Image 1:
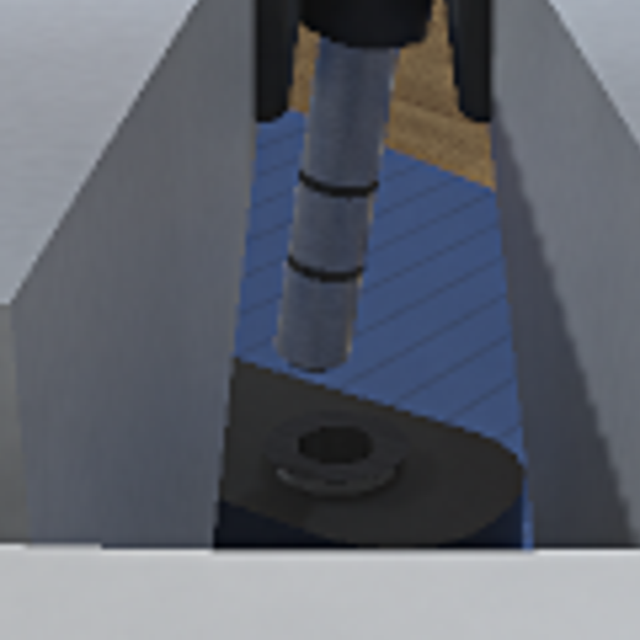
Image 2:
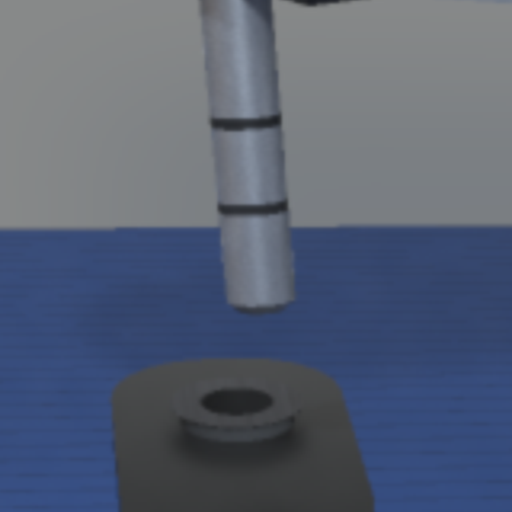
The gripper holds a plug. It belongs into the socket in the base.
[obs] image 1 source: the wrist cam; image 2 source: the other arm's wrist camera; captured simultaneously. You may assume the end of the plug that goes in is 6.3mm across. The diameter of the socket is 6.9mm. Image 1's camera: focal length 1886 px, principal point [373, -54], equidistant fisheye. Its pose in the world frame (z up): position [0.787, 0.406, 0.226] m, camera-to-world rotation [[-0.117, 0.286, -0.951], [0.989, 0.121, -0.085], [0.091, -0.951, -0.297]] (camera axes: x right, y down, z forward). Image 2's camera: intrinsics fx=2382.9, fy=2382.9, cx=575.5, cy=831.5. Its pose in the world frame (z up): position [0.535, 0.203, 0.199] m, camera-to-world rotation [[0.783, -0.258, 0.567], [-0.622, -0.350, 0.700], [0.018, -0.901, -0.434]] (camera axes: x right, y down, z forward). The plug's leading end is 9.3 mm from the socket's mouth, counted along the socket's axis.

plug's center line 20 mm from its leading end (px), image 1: [344, 141]
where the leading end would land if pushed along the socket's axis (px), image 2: [265, 403]
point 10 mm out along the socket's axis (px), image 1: [335, 342]
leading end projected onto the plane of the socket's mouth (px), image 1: [312, 455]

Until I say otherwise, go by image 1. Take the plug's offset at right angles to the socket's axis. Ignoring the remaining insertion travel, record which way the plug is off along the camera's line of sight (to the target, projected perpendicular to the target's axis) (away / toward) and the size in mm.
Toward, 1.7 mm
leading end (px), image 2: [262, 309]
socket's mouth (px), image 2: [236, 402]

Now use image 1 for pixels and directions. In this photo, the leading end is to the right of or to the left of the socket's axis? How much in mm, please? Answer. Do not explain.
2.1 mm left

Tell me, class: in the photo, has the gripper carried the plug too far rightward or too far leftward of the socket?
It has carried it too far leftward.

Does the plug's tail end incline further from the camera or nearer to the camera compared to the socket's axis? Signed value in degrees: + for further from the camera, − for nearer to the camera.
-3
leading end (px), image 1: [310, 359]
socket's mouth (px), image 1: [336, 445]

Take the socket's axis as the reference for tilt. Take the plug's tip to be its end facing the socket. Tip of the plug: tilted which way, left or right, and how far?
8° to the left

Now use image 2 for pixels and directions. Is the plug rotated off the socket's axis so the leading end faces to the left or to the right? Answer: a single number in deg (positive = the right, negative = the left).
+3

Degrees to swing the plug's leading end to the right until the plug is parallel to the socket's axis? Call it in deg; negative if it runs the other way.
-3
